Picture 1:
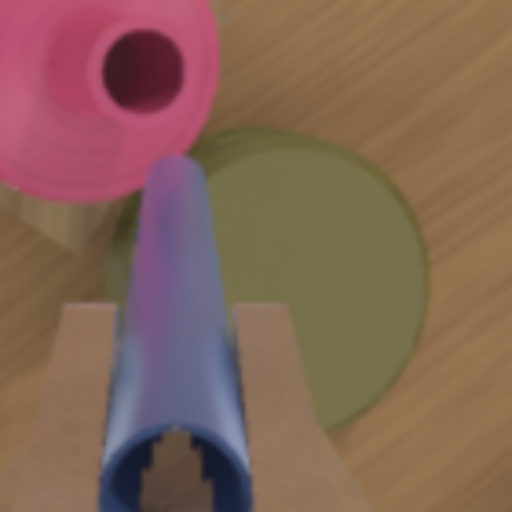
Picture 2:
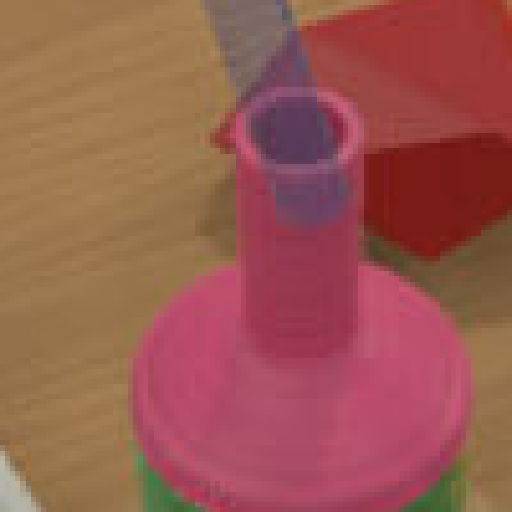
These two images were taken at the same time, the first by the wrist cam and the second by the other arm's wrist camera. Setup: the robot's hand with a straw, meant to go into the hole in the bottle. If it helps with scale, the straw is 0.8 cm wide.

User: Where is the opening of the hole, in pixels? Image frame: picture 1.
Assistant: (143, 71)

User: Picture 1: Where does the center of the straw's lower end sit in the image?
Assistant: (175, 184)

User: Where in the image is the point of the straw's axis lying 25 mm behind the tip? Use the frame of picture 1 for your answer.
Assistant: (175, 208)

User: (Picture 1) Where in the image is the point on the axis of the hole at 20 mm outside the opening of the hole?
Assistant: (181, 78)

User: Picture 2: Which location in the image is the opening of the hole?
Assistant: (298, 130)

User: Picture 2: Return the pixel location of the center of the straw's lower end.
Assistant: (314, 203)

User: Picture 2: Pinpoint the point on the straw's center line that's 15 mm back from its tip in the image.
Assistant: (278, 98)

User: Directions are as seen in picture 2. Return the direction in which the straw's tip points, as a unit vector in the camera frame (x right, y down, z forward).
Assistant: [0.23, 0.57, 0.79]

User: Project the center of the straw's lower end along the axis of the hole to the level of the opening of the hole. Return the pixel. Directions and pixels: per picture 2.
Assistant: (314, 223)

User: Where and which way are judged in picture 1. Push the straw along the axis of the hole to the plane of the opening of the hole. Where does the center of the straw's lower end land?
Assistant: (169, 182)

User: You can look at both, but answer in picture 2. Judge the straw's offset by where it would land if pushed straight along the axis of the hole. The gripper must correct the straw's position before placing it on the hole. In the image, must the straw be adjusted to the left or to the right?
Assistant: To the left

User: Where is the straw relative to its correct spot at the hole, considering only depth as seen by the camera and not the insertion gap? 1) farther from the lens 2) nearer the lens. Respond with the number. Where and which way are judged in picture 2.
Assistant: 2

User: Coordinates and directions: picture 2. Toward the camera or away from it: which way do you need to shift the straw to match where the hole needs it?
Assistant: Away

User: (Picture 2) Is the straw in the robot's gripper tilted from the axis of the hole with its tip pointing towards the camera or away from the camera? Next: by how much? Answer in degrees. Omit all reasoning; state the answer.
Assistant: 2° towards
